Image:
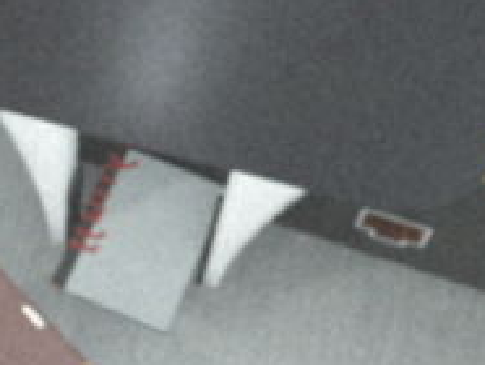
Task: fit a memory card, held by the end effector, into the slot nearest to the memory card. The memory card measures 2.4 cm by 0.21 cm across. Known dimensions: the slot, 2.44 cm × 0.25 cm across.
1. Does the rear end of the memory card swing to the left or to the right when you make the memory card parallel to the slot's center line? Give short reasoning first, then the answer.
Leading end at [171, 167]
30 mm back along its center line: [111, 300]
If it were straight, that would be at [123, 301]
The difference has a component of 11.4 px to the left
At about 5.28 px/mm, that's 11.4 / 5.28 = 2.2 mm
Its rear end leans asin(2.2 / 30) = 4° that way, so its leading end points to the right
Answer: right
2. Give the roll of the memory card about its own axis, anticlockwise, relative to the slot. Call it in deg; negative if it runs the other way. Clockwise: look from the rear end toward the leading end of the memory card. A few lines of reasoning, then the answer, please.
Across its leading end, its midline runs from [116, 144] to [228, 190]
Matched to the slot, that would run from [116, 144] to [228, 190]
So it's rolled about 0°
Answer: 0
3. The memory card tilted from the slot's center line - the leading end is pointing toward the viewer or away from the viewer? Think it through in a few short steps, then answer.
If it were straight, the memory card would be seen about 64° from end-on
It's seen about 68° from end-on
Its rear end leans 68 - 64 = 4° away from the viewer, so its leading end points toward the viewer
Answer: toward
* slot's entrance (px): [175, 157]
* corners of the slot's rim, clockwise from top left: [117, 135], [234, 173], [233, 179], [116, 141]
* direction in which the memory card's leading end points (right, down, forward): [0.41, -0.85, 0.34]
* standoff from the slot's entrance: 2.3 mm
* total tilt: 6°
